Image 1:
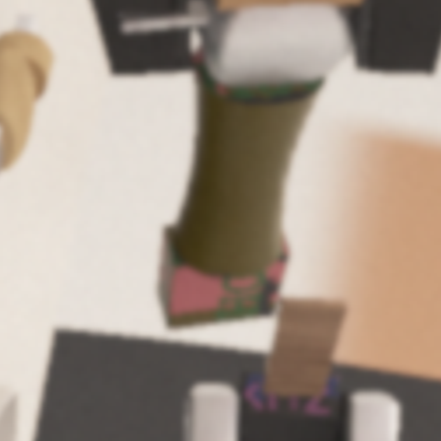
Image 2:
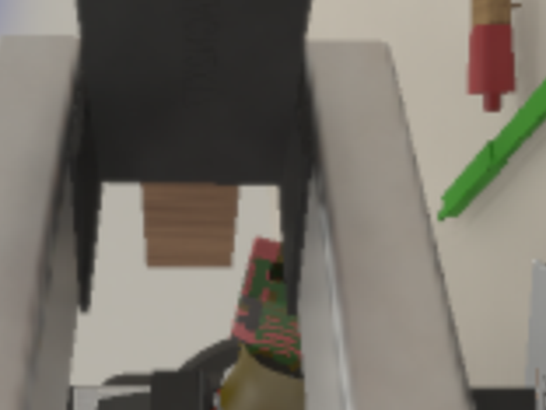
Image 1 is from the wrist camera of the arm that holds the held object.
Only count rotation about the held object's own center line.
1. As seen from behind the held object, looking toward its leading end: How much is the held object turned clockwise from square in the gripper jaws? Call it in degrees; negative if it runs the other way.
-13
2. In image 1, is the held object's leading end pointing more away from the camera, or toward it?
away
